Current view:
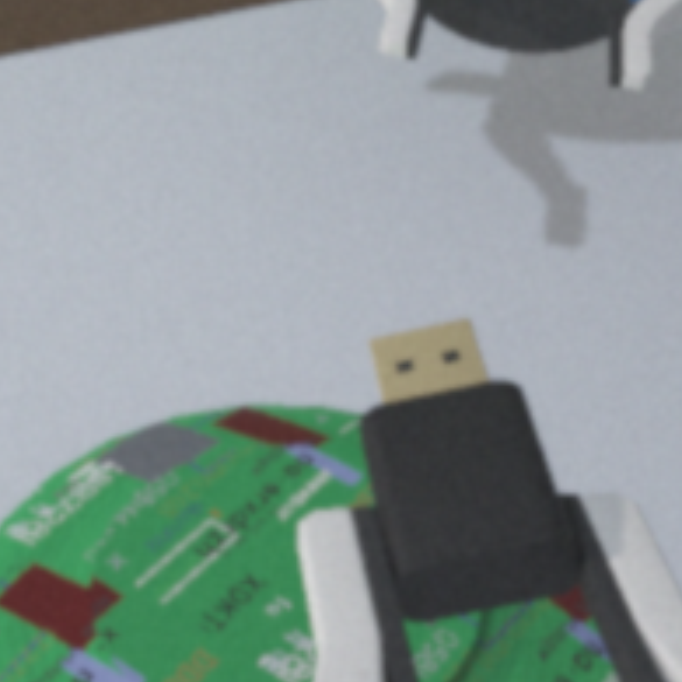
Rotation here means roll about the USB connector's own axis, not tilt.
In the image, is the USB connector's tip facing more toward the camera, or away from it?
Away
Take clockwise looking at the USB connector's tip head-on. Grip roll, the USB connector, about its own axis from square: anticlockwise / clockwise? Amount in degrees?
12° clockwise
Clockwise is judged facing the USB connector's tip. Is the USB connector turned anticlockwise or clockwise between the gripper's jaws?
Clockwise
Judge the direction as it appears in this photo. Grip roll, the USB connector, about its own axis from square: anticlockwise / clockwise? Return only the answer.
Anticlockwise
